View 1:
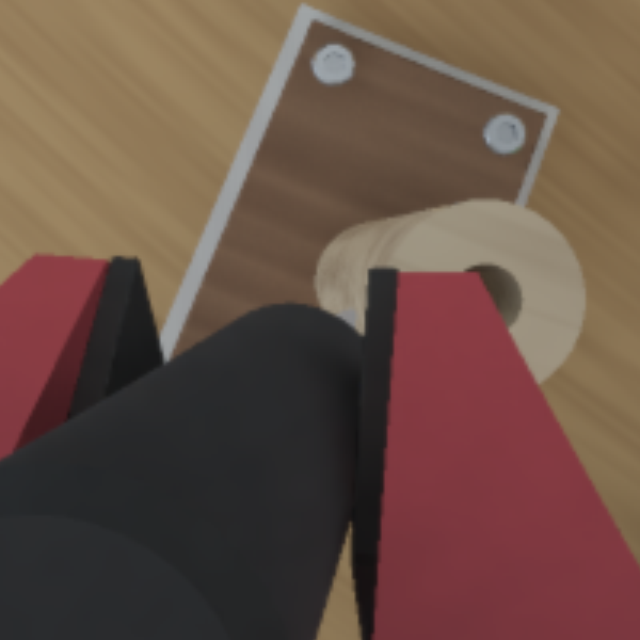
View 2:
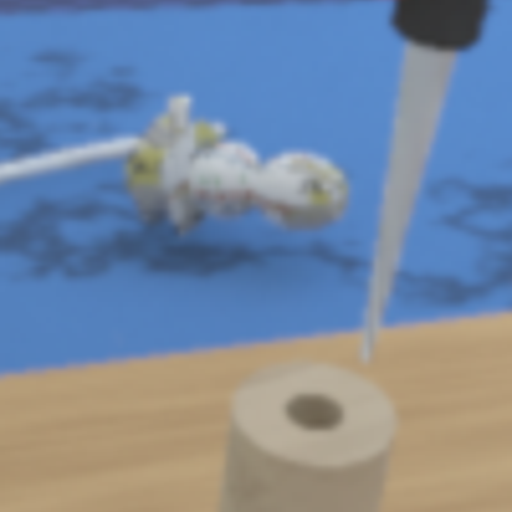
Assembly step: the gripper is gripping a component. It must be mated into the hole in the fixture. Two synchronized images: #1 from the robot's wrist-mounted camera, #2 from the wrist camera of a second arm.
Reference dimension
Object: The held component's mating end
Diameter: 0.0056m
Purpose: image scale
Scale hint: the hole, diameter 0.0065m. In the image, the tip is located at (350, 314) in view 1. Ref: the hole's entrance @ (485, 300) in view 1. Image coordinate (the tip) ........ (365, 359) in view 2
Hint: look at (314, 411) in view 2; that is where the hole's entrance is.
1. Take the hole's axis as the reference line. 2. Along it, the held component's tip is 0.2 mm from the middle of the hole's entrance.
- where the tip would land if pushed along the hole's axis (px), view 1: (349, 314)
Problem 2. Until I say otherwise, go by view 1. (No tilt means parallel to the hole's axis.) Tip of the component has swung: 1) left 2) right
2
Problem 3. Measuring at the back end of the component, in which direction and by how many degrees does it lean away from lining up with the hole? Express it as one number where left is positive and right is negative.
+11°
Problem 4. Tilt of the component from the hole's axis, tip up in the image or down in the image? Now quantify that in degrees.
4 deg up
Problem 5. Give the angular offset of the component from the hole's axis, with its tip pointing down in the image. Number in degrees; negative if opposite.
-4
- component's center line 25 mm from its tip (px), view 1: (319, 355)
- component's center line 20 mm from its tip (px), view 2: (400, 196)
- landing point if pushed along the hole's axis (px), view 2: (365, 360)
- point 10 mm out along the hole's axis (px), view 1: (513, 304)
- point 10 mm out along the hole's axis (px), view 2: (326, 337)
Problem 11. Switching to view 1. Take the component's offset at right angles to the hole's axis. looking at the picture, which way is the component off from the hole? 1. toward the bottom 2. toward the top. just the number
1
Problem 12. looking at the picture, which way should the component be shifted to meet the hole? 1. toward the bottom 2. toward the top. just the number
2
